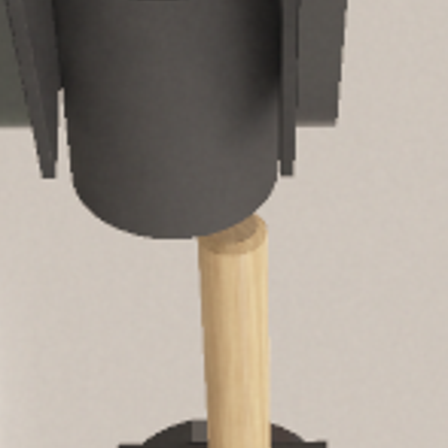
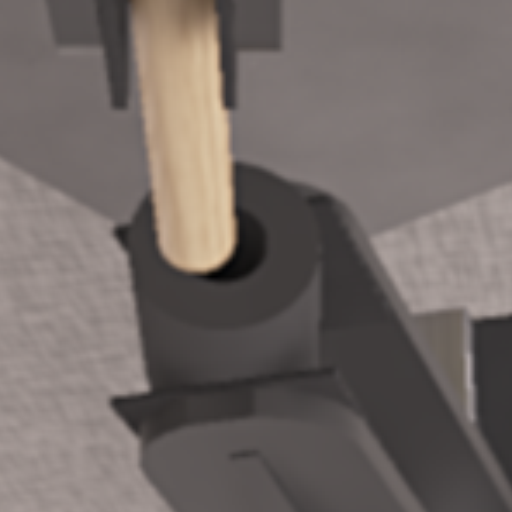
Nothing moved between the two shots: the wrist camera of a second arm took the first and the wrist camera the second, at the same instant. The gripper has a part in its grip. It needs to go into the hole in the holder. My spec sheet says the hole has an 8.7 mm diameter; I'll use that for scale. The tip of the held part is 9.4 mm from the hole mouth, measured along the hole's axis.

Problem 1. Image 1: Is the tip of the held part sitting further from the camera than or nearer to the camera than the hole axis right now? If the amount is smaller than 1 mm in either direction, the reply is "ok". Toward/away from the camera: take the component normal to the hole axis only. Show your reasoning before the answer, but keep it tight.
Image 1: tip at (231, 225), hole at (174, 167)
Image 2: tip at (196, 242), hole at (223, 243)
Let g be the gap along the axis, d the offset away from image 1's camera, and s the offset to the right in image 1
s ≈ 5.1 mm
In image 1 it looks 5.7 mm out along the axis: 0.74 g - 0.67 d + 0.01 s = 5.7
In image 2 it looks -2.4 mm across the axis (right is positive): -1.0 d - 0.09 s = -2.4
Solving: g = 9.4 mm, d = 1.9 mm
So: further

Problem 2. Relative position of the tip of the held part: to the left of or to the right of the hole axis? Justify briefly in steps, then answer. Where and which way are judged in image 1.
Tip at (231, 225), hole at (174, 167)
Gap along the axis ≈ 9.4 mm
Pushed straight in, it lands at (230, 151)
Its miss has a component of 55.9 px to the right
Scale that way ≈ 11.02 px/mm
Offset = 55.9 / 11.02 = 5.1 mm
So: right
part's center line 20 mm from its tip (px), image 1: (236, 364)
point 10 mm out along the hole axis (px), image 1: (179, 246)
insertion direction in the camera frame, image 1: [0.01, -0.64, -0.76]
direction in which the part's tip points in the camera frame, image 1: [0.00, -0.64, -0.76]
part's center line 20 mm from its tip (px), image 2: (186, 126)
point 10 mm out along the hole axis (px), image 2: (220, 191)
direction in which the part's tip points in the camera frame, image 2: [-0.03, 0.39, 0.92]
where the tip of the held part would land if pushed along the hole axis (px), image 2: (201, 289)

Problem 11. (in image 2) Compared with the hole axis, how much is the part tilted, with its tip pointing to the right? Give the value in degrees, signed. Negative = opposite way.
0
